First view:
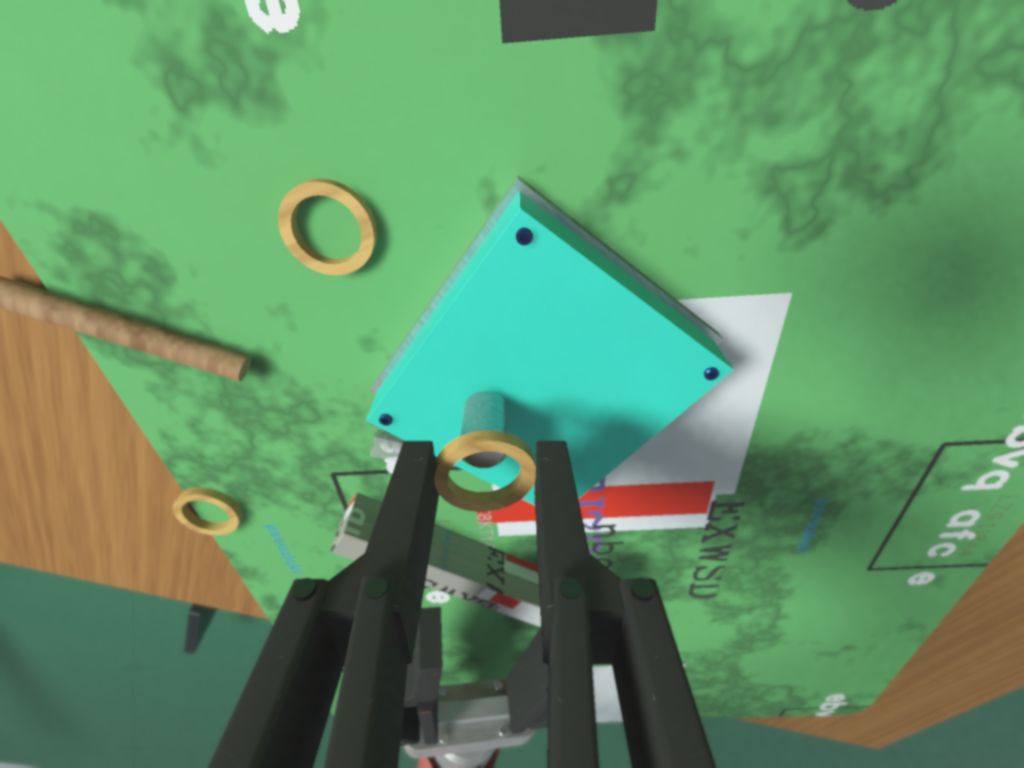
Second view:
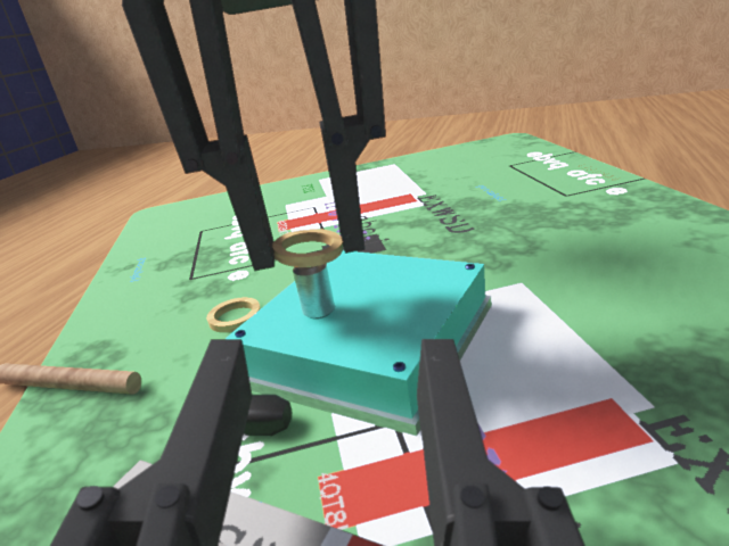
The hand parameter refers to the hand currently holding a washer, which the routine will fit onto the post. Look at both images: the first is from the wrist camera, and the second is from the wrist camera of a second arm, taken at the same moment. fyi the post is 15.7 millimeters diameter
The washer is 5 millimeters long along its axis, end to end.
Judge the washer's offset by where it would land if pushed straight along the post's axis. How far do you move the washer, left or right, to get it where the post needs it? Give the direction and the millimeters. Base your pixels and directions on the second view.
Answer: 1.0 mm left
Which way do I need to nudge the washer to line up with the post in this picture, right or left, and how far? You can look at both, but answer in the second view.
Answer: Left, 1.0 mm
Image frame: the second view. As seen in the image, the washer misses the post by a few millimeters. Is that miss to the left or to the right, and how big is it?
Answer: To the right, 1.0 mm
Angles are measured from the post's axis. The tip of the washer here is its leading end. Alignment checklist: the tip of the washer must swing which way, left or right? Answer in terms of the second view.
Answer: right
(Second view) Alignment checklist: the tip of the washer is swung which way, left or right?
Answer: left
